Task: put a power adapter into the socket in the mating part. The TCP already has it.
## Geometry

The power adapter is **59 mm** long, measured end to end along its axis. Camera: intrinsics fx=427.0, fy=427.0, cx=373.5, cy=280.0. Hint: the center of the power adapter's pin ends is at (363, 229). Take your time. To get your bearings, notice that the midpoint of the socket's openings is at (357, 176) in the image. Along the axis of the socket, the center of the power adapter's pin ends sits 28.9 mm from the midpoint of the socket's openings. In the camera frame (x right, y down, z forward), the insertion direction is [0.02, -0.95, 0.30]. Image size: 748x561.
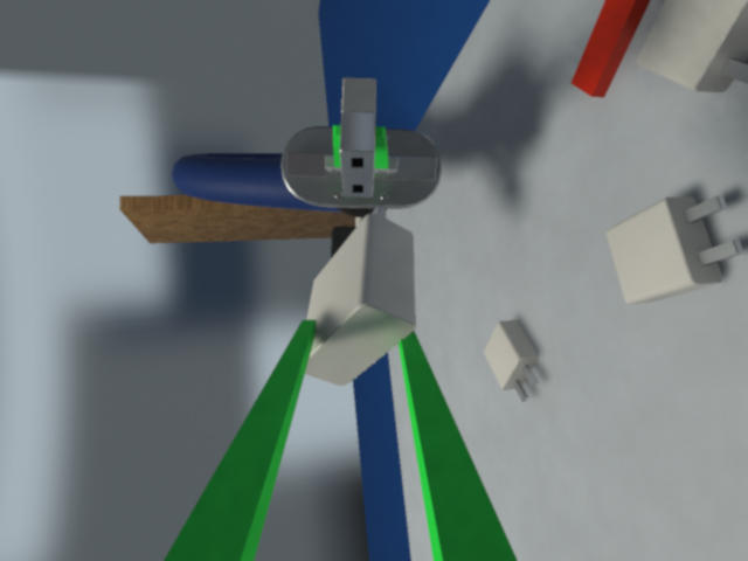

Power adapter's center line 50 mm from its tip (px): (354, 327)
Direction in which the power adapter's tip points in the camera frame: [0.04, -0.74, 0.68]
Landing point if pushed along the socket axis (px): (365, 168)
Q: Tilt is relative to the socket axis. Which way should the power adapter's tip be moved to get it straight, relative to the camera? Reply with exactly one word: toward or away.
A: toward
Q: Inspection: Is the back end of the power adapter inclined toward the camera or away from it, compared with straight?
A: The back end is inclined 25° toward the camera.
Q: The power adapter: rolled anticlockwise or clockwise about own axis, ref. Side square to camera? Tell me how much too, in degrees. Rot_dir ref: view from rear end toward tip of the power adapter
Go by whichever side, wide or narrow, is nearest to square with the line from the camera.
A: Clockwise, 27°
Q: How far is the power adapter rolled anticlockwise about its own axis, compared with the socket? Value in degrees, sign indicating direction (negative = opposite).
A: -30
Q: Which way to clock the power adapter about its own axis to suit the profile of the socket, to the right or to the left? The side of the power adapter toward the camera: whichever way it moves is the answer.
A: Left
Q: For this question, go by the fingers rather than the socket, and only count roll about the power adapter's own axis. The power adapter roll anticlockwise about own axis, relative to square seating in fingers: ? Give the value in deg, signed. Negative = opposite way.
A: -31
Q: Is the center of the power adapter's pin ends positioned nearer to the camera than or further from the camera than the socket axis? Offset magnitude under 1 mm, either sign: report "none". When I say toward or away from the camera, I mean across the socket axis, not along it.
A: Nearer
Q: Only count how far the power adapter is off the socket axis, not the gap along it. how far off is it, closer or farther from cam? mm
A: closer, 6.6 mm
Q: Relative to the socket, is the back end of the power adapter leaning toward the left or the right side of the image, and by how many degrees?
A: Toward the left side, 3 degrees
